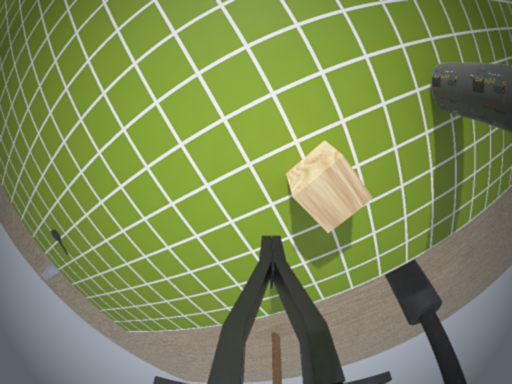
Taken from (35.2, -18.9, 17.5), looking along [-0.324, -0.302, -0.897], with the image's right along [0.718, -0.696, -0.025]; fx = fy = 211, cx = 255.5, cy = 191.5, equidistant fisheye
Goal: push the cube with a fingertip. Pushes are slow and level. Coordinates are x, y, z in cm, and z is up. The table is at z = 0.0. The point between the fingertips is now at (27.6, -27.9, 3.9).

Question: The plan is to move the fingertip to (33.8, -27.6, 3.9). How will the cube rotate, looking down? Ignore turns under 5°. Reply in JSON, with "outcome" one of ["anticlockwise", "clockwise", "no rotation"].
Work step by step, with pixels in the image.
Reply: The push goes from (270, 245) to (327, 198).
In the image, it goes mostly right.
The center of mass is at (327, 184). Projected to the push's height, it's at (333, 193).
The push's line passes through the center of mass.
Pushing right, through the center of mass, slides it with almost no turn.
Answer: {"outcome": "no rotation"}
